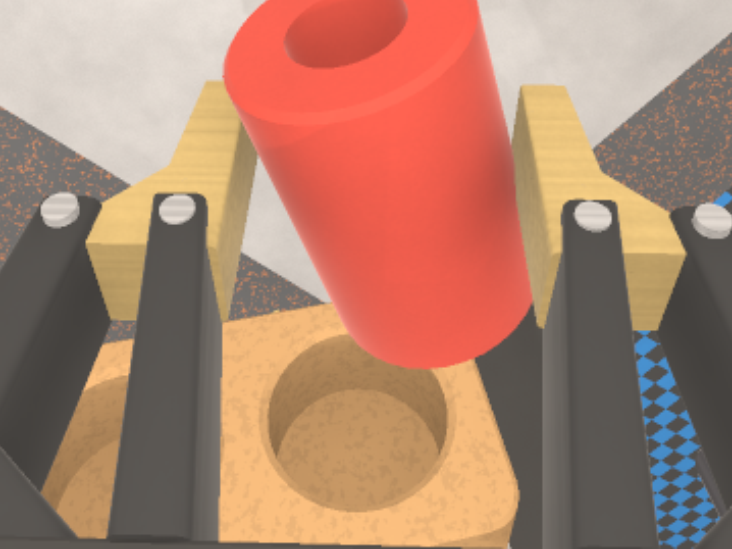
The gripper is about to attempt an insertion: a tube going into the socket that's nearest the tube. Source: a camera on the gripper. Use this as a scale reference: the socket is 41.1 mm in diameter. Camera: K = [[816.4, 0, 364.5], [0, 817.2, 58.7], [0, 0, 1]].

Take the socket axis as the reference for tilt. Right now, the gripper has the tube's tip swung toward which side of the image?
Right
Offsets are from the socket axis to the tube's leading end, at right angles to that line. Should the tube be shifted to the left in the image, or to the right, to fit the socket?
It should be shifted to the left.
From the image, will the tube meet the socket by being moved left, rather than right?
Yes
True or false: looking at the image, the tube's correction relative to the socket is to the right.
False
